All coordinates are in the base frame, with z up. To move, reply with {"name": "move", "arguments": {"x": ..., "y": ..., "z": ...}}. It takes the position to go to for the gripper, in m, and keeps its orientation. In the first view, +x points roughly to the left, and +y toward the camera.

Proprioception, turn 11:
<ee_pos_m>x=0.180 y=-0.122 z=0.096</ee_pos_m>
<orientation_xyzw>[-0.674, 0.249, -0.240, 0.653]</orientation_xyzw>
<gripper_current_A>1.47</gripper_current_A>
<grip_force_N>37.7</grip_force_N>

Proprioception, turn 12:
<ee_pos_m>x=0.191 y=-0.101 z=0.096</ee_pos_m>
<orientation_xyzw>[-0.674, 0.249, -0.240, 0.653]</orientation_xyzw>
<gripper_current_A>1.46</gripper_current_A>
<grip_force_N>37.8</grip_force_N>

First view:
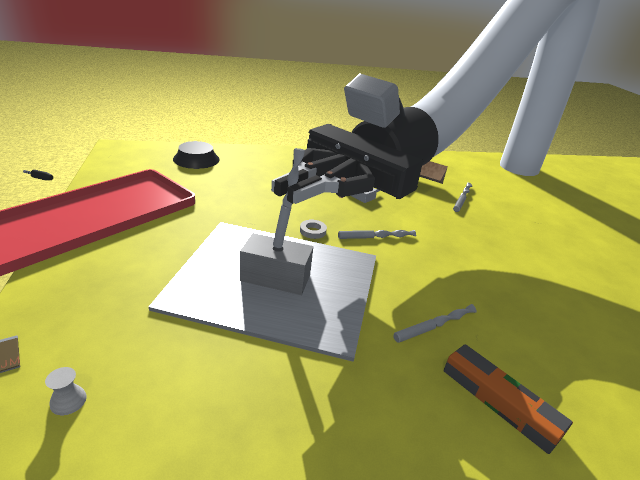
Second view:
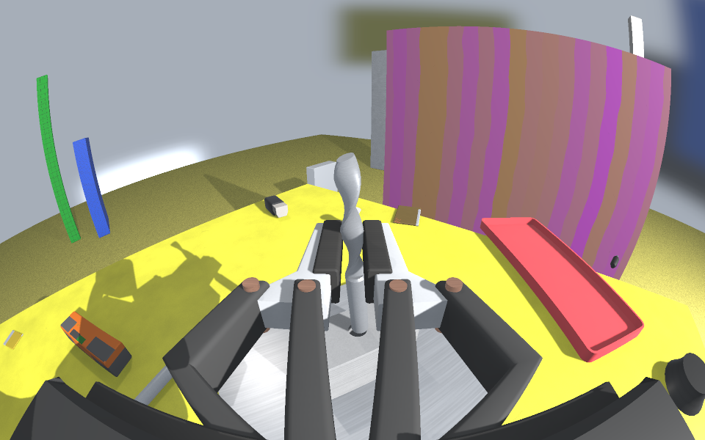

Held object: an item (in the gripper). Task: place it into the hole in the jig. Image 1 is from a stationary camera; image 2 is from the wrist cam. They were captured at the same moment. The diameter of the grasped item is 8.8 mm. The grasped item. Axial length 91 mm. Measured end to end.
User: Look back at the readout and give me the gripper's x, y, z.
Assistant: x=0.191 y=-0.101 z=0.096

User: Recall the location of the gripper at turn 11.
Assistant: x=0.180 y=-0.122 z=0.096

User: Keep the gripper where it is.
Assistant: {"name": "move", "arguments": {"x": 0.191, "y": -0.101, "z": 0.096}}
